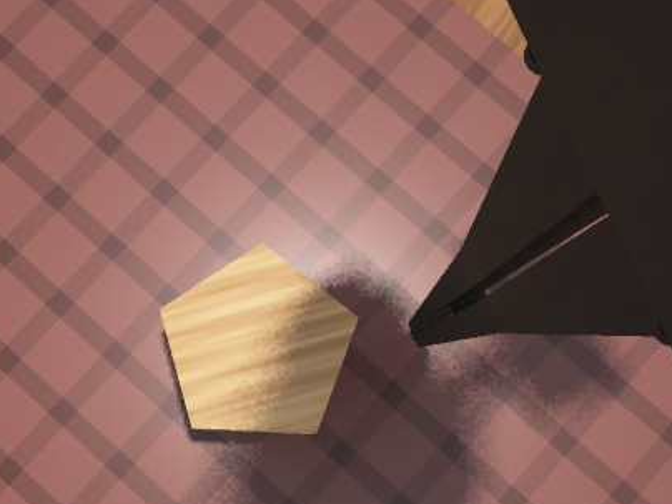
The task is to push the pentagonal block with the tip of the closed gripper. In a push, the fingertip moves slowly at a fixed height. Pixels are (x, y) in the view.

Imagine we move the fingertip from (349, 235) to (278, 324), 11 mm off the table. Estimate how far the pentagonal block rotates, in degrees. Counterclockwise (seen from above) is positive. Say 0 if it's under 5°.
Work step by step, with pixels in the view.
In the view, it goes mostly down.
The center of mass is at (257, 351).
The push's line passes through the center of mass.
Pushing down, through the center of mass, slides it with almost no turn.
Answer: 0
